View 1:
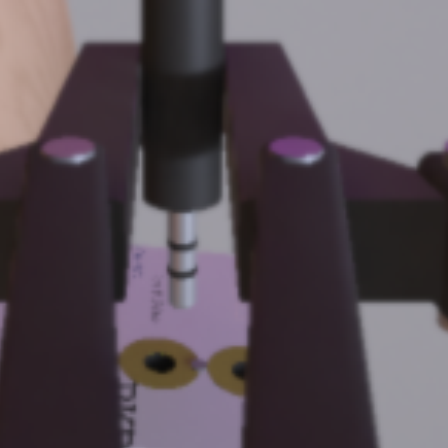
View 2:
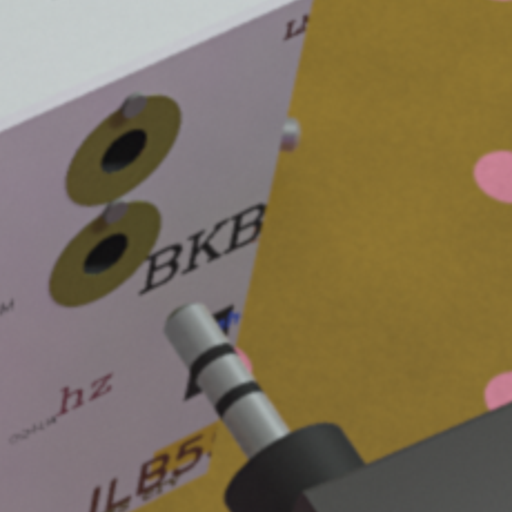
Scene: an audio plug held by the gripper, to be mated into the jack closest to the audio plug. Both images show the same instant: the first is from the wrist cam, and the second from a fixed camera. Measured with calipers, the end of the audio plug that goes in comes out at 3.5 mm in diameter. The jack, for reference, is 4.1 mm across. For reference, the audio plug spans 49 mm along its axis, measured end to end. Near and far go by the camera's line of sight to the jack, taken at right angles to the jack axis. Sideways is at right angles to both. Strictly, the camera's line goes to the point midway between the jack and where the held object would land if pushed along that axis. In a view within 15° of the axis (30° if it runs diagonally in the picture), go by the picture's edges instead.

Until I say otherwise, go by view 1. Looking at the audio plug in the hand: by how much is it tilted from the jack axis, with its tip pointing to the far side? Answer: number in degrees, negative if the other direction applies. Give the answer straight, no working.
-5
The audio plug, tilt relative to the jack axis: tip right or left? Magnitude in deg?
right, 7 degrees
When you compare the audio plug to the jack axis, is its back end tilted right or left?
left
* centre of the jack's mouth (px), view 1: (159, 363)
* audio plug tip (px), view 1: (182, 304)
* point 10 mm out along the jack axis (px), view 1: (168, 292)
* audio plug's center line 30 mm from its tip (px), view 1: (182, 66)
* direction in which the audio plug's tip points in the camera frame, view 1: [0.00, 0.98, 0.20]
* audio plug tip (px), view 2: (180, 314)
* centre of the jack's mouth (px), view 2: (105, 254)
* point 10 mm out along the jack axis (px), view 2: (188, 344)
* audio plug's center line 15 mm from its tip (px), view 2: (290, 478)
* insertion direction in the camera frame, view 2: [-0.56, -0.65, 0.52]
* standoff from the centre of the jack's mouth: 8.6 mm
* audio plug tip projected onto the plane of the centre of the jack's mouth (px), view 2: (109, 236)
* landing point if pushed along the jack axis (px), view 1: (174, 365)
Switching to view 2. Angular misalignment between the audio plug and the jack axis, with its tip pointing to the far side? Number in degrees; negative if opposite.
-2
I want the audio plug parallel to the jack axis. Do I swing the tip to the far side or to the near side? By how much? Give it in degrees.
far side, 2 degrees
